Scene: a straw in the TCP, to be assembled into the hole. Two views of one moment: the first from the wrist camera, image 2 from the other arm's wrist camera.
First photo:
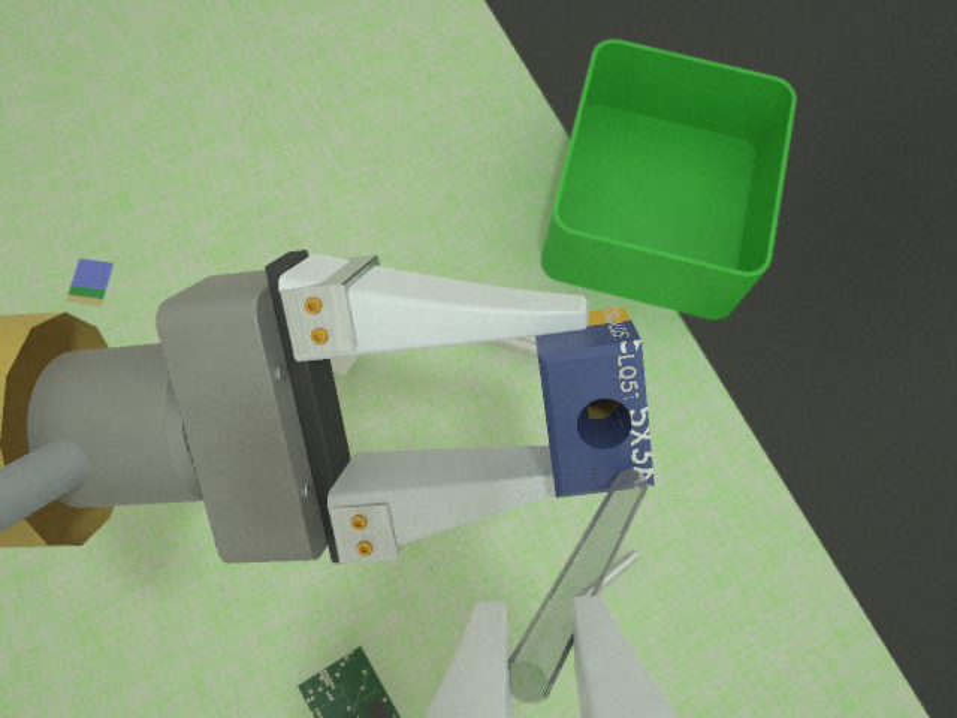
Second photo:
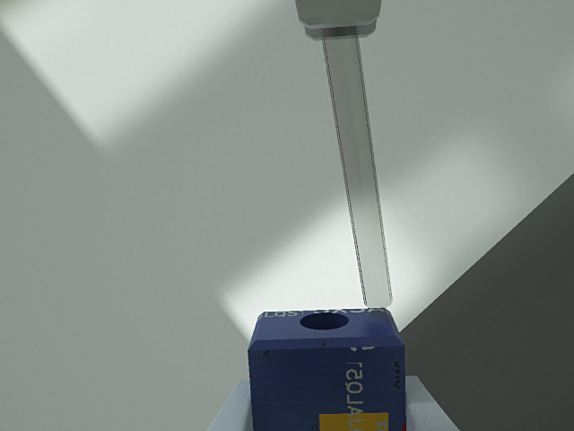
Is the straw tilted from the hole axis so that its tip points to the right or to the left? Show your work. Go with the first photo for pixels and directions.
Tip at (631, 484)
50 mm back along its center line: (581, 577)
If it were straight, that would be at (669, 606)
The difference has a component of 76.0 px to the left
At about 5.39 px/mm, that's 76.0 / 5.39 = 14.1 mm
Its back end leans asin(14.1 / 50) = 16° that way, so its tip points to the right
=> Right
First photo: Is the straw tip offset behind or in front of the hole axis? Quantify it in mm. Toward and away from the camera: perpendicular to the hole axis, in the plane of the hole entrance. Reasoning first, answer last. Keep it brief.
The first photo: tip at (631, 484), hole at (604, 424)
The second photo: tip at (378, 300), hole at (324, 320)
Let g be the gap along the axis, d the offset away from the first photo's camera, and s the offset to the right in the first photo
s ≈ 2.1 mm
In the first photo it looks 15.5 mm out along the axis: 0.4 g + 0.92 d - 0.01 s = 15.5
In the second photo it looks 4.9 mm out along the axis: 0.94 g + 0.06 d + 0.34 s = 4.9
Solving: g = 3.5 mm, d = 15.4 mm
=> 15.4 mm behind
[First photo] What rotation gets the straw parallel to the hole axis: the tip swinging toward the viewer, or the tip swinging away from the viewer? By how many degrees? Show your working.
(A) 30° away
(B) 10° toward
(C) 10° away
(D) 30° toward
Tip at (631, 484)
50 mm back along its center line: (581, 577)
If it were straight, that would be at (669, 606)
The difference has a component of 41.1 px toward the viewer
At about 4.63 px/mm, that's 41.1 / 4.63 = 8.9 mm
Its back end leans asin(8.9 / 50) = 10° that way, so its tip points away from the viewer
=> B
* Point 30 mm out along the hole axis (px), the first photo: (620, 480)
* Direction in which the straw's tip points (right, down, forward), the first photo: [0.35, -0.23, 0.91]
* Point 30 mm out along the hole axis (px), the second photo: (319, 209)
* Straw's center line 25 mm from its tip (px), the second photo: (366, 220)
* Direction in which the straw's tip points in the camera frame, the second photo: [0.20, 0.87, 0.45]
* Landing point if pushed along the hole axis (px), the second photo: (378, 312)
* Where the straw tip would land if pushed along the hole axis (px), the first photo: (629, 478)
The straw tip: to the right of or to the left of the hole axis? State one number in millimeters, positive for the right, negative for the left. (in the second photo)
14.6
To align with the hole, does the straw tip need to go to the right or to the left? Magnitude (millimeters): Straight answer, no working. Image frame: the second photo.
14.6 mm left
